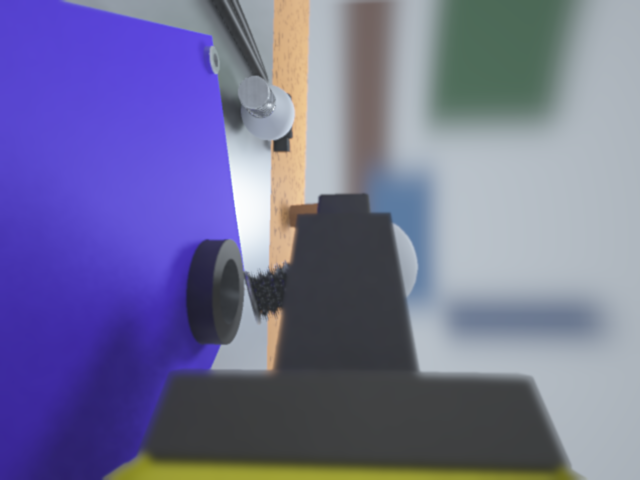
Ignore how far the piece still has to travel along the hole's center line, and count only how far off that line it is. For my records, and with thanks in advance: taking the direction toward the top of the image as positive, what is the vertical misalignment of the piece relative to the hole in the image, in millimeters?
-1.8 mm

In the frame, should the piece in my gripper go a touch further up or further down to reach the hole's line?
up

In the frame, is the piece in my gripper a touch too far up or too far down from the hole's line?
down

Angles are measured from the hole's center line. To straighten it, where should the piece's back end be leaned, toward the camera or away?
It should be leaned toward the camera.

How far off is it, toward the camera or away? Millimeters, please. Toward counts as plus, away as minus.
-4.9 mm

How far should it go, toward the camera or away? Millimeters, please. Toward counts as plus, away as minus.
+4.9 mm

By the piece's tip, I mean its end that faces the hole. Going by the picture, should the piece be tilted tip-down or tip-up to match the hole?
tip-up

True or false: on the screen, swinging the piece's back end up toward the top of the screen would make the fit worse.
True

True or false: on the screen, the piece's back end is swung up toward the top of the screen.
True
